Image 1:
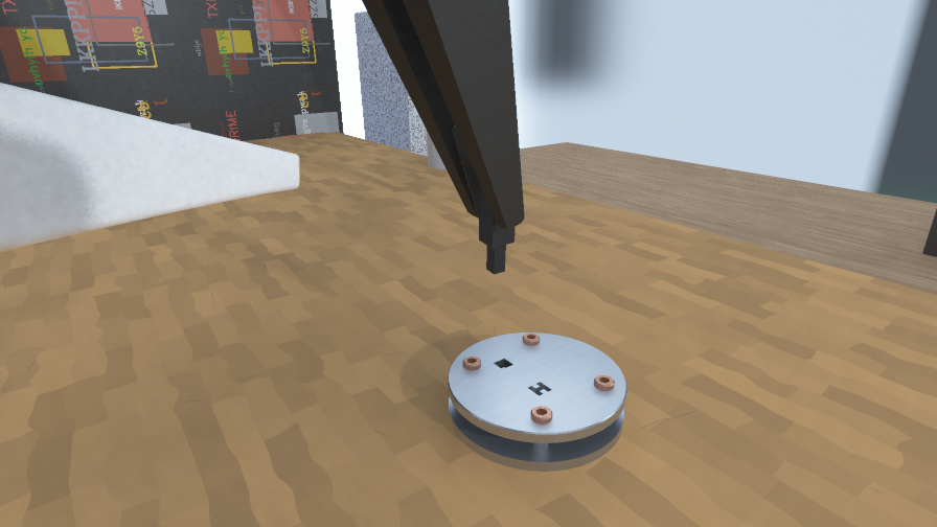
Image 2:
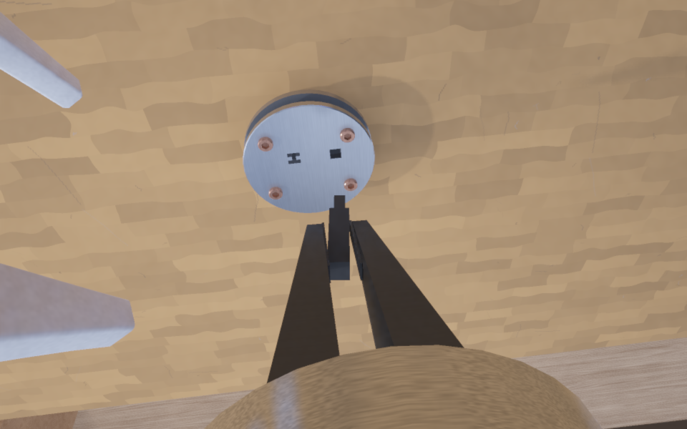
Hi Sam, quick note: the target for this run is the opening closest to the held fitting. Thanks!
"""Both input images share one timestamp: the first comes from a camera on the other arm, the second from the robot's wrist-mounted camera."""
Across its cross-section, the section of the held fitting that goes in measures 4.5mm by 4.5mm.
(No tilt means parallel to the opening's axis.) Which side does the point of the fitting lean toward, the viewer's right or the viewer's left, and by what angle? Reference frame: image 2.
The viewer's right, 6°
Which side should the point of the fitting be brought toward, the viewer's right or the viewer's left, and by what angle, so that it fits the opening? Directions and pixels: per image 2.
The viewer's left, 6°
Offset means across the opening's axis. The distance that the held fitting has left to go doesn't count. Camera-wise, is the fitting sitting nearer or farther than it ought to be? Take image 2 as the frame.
nearer
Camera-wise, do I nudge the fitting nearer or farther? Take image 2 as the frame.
farther
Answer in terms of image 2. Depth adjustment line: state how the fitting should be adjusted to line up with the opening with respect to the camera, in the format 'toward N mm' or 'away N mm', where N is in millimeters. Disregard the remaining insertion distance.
away 4.9 mm
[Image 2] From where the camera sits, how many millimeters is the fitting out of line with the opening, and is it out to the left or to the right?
1.2 mm, to the left
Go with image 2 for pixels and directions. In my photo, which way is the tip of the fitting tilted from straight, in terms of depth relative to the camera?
Away from the camera
